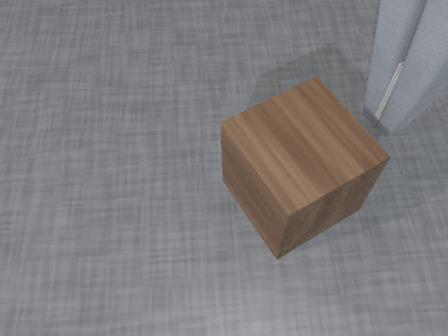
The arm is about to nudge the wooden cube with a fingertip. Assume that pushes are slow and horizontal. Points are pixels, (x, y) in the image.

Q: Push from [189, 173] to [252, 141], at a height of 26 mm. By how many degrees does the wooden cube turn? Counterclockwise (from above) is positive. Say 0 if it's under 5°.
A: -23
